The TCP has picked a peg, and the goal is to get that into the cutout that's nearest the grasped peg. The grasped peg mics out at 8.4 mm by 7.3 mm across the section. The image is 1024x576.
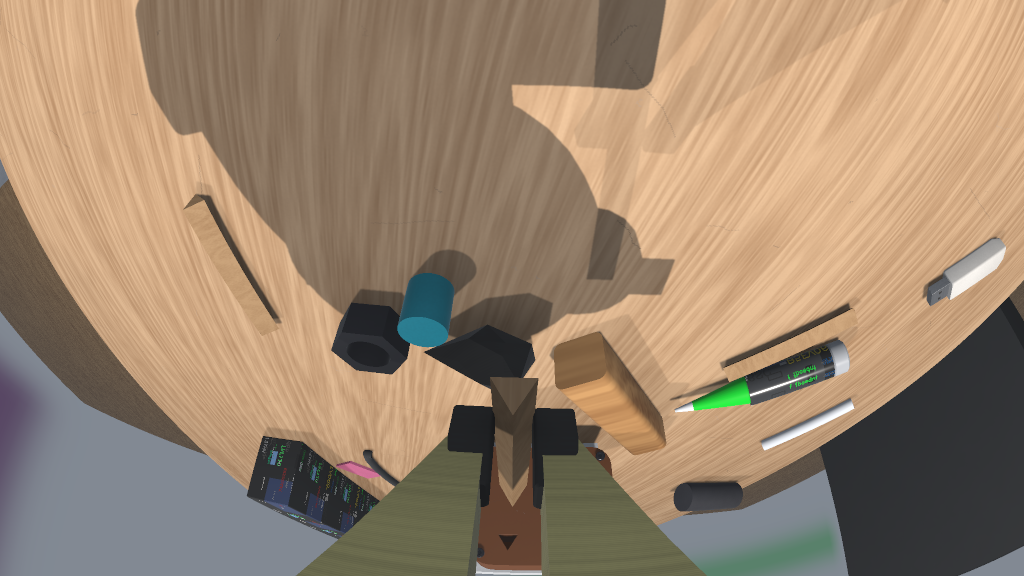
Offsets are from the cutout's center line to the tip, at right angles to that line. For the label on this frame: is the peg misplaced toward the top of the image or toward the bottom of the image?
Top

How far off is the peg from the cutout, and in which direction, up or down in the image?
4.5 mm up

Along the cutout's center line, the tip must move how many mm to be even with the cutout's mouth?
Hard to tell when looking along the axis: about 71 to 93 mm. A look from the side would help.
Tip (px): (512,492)

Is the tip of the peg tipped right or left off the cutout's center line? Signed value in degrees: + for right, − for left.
0

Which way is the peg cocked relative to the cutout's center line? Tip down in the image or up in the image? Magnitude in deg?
1 degree down
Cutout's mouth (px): (507,539)
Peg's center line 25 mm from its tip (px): (513,466)
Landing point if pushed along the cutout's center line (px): (511,530)
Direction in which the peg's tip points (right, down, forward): [-0.01, 0.69, 0.72]
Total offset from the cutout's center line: 4.9 mm
